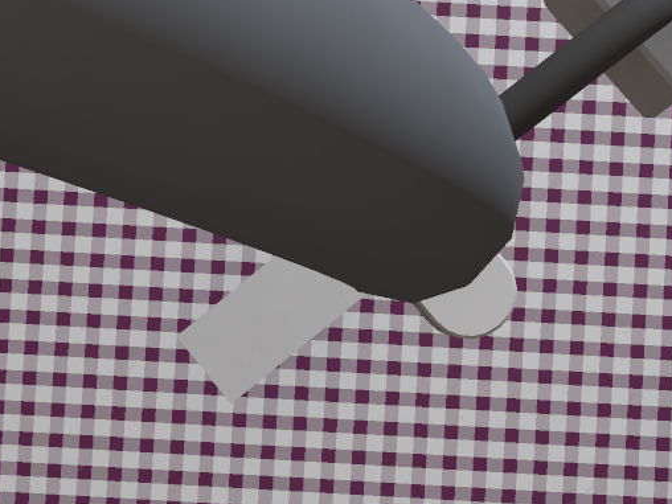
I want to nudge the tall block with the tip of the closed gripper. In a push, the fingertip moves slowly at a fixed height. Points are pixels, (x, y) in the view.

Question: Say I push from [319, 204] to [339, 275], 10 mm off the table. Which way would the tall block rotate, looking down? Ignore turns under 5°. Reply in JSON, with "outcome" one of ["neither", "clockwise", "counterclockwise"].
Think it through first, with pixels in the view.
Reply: In the view, it goes mostly down.
The center of mass is at [273, 314].
The push's line passes right of the center of mass.
Pushing down, right of the center of mass, turns it clockwise.
Answer: {"outcome": "clockwise"}
